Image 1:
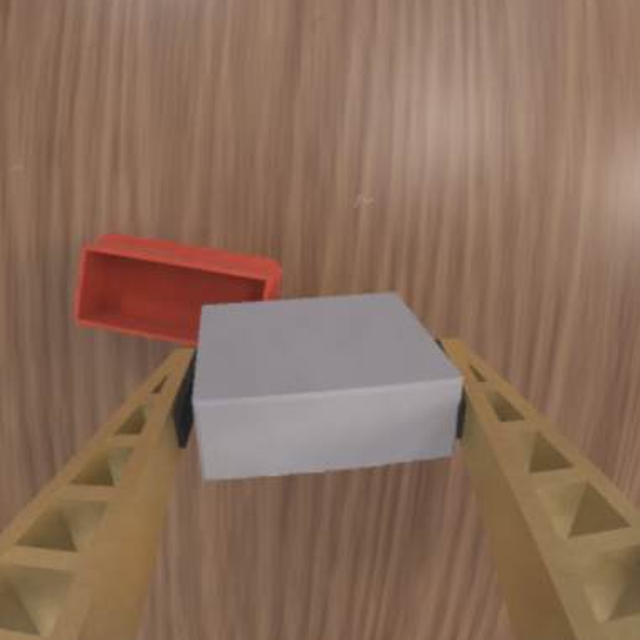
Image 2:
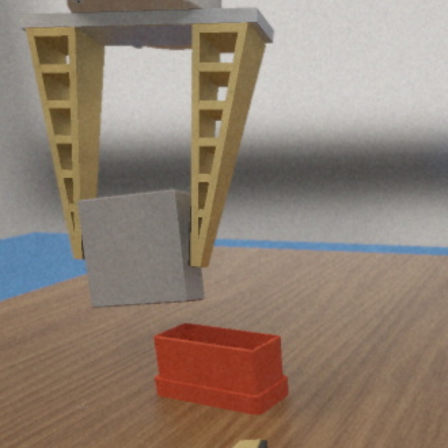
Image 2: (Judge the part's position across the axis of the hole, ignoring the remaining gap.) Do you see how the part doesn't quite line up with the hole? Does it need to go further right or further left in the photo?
It needs to go further right.
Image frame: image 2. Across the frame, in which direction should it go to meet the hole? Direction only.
right
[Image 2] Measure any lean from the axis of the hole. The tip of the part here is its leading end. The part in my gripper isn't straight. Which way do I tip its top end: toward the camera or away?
Toward the camera.
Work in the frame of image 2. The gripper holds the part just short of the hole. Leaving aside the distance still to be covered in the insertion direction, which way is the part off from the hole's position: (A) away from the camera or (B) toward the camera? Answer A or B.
A
